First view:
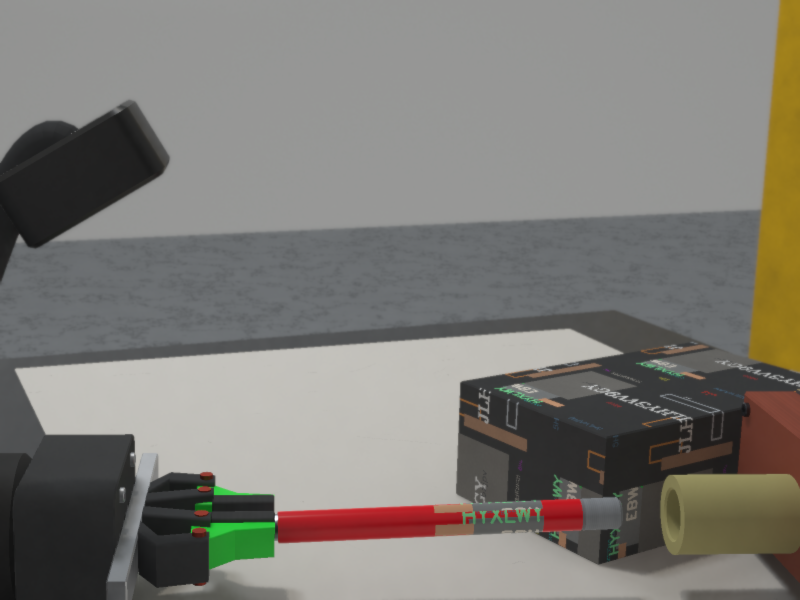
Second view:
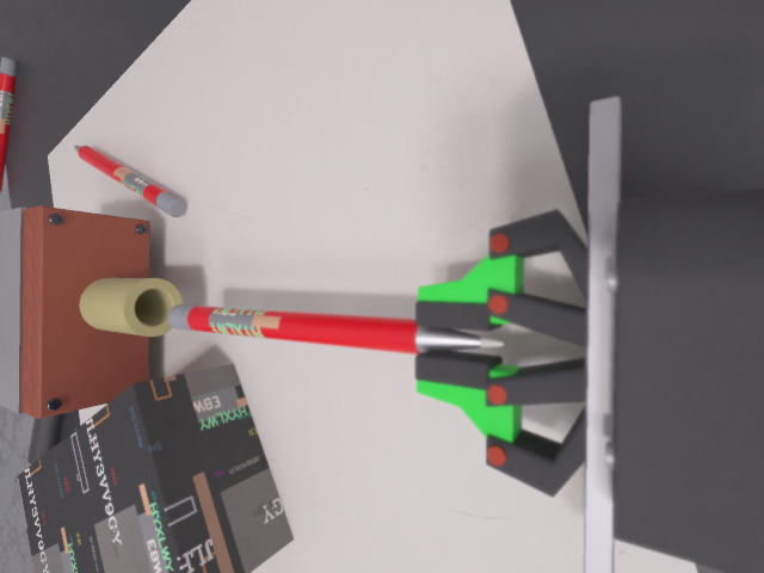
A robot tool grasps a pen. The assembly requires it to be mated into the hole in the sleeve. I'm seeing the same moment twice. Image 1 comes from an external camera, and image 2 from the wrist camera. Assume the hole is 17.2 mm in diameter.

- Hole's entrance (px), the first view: (672, 514)
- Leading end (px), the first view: (619, 512)
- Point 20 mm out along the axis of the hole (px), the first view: (615, 515)
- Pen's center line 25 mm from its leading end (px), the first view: (548, 515)
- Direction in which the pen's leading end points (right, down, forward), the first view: [1.00, -0.03, 0.09]
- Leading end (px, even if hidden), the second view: (178, 316)
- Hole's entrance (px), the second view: (155, 307)
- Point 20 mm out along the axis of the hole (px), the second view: (180, 309)
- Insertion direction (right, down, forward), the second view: [-0.85, -0.01, 0.52]
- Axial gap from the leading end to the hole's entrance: 17.5 mm
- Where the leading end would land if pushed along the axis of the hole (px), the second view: (155, 314)
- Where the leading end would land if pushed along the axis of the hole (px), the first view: (669, 512)
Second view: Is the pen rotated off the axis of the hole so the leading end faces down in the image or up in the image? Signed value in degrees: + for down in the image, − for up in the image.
0
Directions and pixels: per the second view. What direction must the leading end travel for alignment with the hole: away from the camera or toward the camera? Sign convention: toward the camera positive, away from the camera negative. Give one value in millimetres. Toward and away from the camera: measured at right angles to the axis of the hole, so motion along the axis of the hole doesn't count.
0.9
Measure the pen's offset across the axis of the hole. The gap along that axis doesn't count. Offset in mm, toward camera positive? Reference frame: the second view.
-0.9 mm
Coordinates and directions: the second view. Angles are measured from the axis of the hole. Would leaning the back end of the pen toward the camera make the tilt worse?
No
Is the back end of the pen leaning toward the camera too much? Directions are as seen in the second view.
No
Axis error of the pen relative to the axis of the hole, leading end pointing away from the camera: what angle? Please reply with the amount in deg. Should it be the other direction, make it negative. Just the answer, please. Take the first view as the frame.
-1
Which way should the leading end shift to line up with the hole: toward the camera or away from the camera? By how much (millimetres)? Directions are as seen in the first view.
Toward, 3.2 mm
